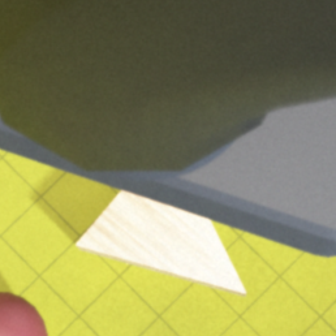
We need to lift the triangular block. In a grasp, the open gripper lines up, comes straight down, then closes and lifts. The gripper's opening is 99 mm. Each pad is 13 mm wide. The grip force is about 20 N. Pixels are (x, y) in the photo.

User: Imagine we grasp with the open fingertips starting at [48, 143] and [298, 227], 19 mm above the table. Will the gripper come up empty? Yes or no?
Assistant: Yes
